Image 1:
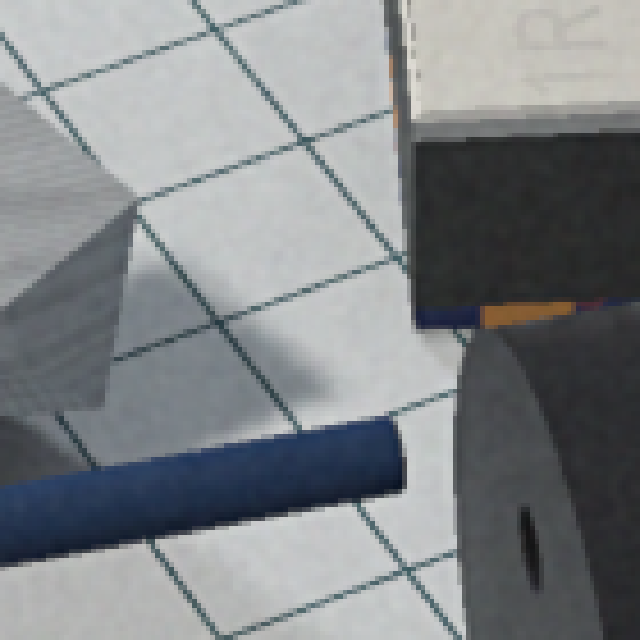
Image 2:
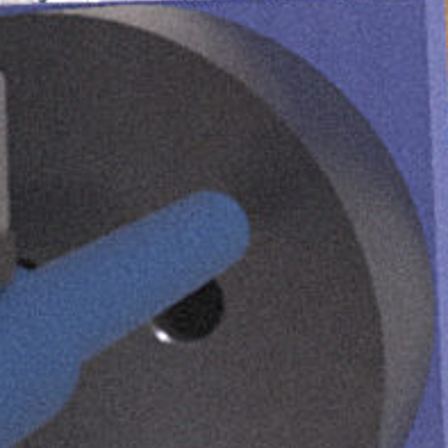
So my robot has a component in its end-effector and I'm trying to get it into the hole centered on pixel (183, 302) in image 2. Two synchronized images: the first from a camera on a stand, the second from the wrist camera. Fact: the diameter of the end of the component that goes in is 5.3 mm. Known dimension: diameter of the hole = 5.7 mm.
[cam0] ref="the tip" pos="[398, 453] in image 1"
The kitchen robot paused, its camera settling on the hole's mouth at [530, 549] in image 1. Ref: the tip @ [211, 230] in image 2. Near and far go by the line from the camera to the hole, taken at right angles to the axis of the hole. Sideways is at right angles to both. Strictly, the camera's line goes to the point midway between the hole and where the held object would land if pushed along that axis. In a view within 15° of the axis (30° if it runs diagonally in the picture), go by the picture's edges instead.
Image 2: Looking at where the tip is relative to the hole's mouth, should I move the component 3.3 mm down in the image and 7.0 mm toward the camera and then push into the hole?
No. That move goes the wrong way. Move the component 3.3 mm down in the image and 7.0 mm away from the camera. Then slide it straight in.
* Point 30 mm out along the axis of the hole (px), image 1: [81, 626]
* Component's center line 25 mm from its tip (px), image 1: [25, 523]
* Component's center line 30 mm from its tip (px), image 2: [48, 322]
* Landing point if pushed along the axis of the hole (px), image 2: [239, 214]
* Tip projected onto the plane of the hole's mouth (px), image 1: [507, 434]
